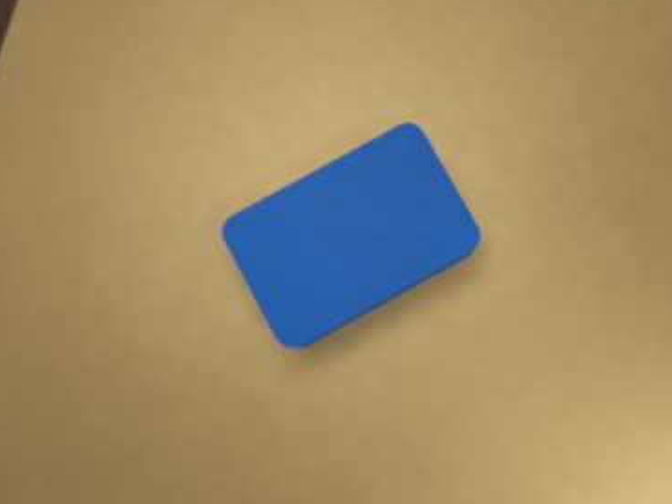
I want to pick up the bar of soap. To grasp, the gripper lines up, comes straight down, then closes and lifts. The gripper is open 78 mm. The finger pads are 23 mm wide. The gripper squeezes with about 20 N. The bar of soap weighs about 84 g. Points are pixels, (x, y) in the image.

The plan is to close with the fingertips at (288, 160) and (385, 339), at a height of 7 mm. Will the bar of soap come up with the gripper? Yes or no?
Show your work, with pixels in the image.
Way in: clear.
The fingers overlap it by 17 mm from their tips.
Width at the pads: 52 mm
Once gripped, the pads press on it head-on.
Weight: about 84 g
Center of mass: (353, 237), 7 mm horizontally from the middle of where it's gripped
The pads can hold that.
Answer: Yes
